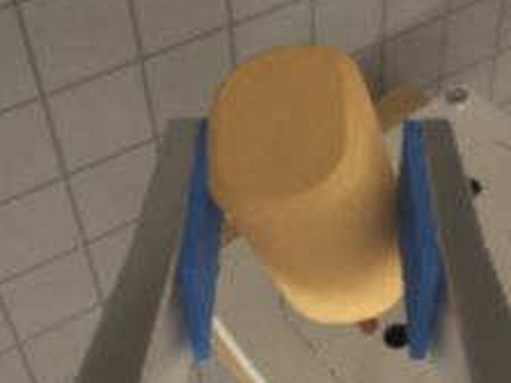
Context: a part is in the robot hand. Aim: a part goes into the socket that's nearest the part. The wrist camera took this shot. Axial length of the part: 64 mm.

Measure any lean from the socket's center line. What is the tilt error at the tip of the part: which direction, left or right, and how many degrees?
Right, 4.5°

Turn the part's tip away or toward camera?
toward

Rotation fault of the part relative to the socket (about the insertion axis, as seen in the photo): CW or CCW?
CW

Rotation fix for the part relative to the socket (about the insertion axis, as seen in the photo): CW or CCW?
CCW

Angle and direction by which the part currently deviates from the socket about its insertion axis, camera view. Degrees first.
35.4° clockwise
